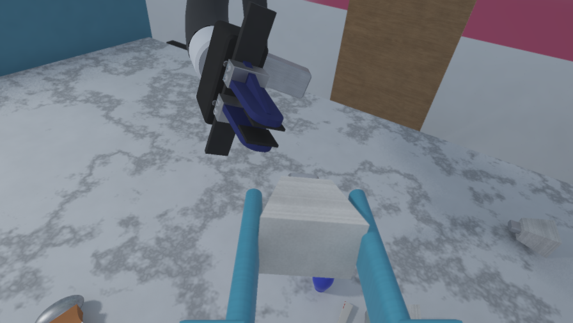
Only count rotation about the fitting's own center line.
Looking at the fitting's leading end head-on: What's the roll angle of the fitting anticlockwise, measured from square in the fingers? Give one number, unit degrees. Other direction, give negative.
+5
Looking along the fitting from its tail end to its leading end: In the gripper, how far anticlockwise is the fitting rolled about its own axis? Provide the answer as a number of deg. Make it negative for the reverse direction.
-5
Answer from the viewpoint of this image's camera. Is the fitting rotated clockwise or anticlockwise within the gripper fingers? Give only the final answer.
Clockwise
